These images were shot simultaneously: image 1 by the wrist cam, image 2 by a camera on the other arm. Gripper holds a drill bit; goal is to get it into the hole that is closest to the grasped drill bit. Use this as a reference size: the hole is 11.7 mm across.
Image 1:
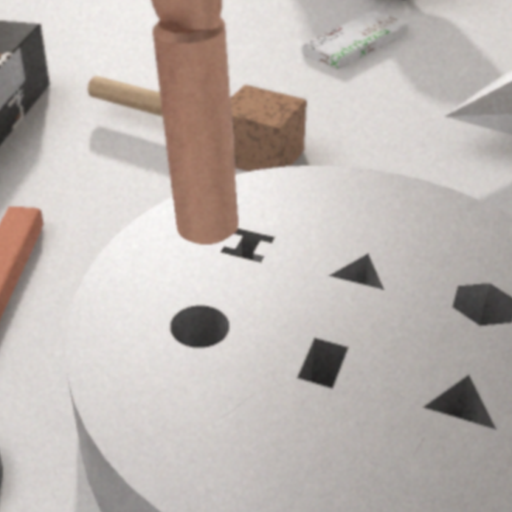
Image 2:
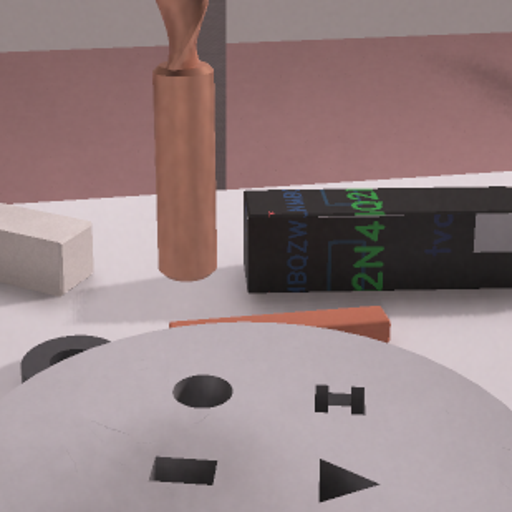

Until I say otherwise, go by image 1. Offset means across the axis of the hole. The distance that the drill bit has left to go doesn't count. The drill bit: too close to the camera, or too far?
Too close
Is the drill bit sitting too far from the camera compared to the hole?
No
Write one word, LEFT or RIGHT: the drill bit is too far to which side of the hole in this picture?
RIGHT
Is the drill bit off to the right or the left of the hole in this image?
The right
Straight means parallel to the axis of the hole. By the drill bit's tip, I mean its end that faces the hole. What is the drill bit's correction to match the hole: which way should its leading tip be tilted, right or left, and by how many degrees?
Left, 3 degrees
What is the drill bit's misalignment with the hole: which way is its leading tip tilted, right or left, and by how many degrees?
Right, 3 degrees
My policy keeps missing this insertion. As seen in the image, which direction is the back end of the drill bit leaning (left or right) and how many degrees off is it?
Left, 3 degrees
